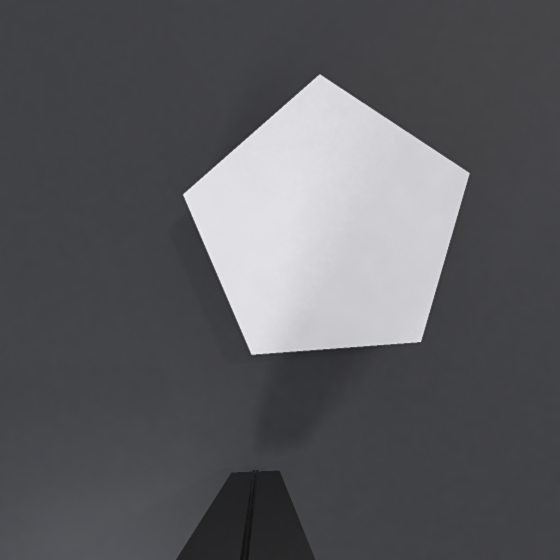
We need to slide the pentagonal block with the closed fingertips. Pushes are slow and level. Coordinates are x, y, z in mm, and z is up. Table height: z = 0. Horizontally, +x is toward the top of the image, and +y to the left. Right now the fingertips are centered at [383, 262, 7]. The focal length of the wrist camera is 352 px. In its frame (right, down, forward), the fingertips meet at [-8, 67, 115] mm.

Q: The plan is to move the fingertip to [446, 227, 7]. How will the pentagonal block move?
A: It slides, and turns counterclockwise by about 10° (seen from above).

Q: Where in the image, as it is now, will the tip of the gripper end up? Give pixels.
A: [368, 294]

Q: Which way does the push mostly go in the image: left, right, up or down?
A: up

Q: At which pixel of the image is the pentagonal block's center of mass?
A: [324, 232]
